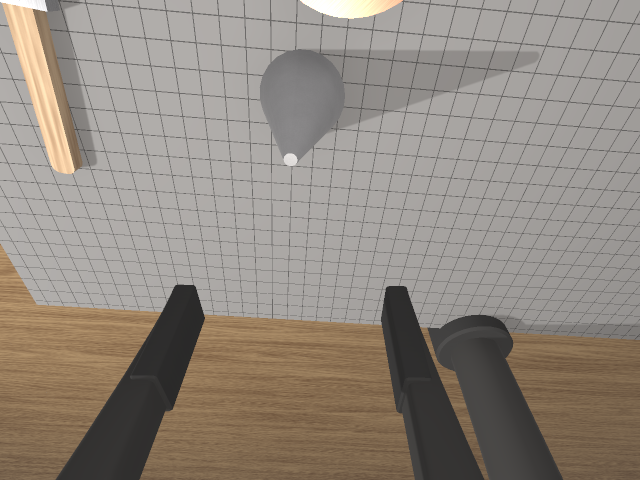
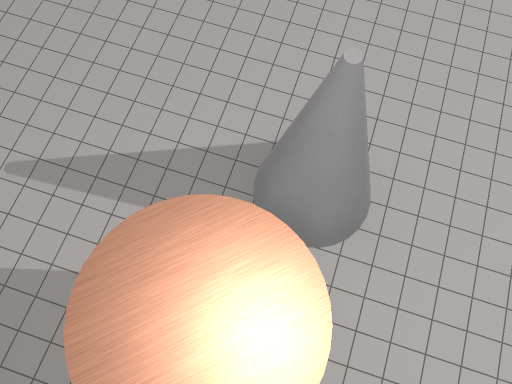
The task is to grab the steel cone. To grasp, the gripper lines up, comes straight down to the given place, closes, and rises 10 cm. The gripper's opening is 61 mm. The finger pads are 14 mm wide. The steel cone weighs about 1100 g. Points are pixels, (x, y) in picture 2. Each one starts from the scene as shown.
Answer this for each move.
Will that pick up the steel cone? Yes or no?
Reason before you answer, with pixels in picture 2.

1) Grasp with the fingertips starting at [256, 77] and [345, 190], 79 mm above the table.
Way in: clear.
The fingers overlap it by 8 mm from their tips.
They meet a corner or a slope.
That's too steep for friction to hold.
Answer: No

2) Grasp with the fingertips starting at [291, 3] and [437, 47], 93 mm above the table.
Way in: clear.
Between the pads: nothing. They close 19 mm to the side of it.
Answer: No
